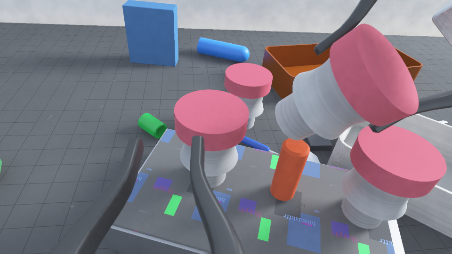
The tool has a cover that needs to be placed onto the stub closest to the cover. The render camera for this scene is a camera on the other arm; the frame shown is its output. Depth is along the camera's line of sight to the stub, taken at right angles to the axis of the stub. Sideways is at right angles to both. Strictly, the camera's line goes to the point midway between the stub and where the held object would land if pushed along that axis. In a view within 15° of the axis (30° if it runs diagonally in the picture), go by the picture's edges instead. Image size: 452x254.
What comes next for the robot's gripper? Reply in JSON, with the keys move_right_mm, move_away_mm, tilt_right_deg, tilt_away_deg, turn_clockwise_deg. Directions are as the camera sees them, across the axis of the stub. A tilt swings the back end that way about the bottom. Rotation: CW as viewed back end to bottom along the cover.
{"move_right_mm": 8.7, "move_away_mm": -3.4, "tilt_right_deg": -36, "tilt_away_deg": 10, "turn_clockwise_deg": 0}
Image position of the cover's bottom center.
(291, 119)
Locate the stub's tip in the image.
(296, 145)
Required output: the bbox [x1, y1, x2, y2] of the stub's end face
[285, 137, 307, 153]
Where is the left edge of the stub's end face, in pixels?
(285, 141)
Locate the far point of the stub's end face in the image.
(298, 138)
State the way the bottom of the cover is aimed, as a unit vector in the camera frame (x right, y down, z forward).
[-0.56, 0.38, 0.74]
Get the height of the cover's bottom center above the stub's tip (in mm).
18
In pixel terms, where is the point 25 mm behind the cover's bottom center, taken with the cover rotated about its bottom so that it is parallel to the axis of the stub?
(299, 89)
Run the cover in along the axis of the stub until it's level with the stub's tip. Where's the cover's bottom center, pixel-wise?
(285, 138)
